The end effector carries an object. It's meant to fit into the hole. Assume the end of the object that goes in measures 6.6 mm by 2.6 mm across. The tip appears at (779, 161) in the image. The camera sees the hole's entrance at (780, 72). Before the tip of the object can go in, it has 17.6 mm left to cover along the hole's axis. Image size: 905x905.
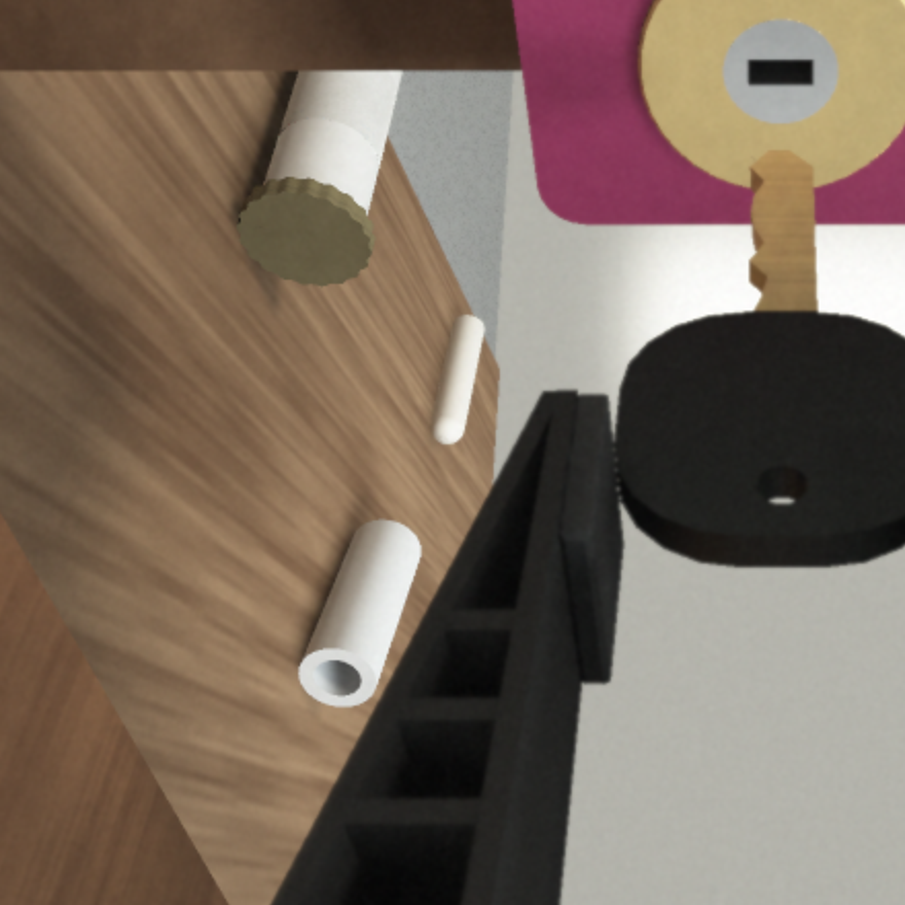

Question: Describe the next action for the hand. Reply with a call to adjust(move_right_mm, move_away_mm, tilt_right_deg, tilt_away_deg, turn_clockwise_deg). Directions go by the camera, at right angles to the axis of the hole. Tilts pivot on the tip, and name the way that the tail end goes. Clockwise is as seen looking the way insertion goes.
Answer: adjust(0.3, 0.1, 0, 0, 0)
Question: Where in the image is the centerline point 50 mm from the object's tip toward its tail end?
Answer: (782, 525)
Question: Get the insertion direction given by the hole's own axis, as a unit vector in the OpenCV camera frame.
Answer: [0.00, -0.69, 0.72]
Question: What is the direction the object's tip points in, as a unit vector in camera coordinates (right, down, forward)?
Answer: [0.00, -0.69, 0.72]
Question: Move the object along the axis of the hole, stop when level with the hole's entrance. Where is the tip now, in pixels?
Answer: (778, 72)
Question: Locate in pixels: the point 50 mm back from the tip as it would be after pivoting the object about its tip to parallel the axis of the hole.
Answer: (782, 525)
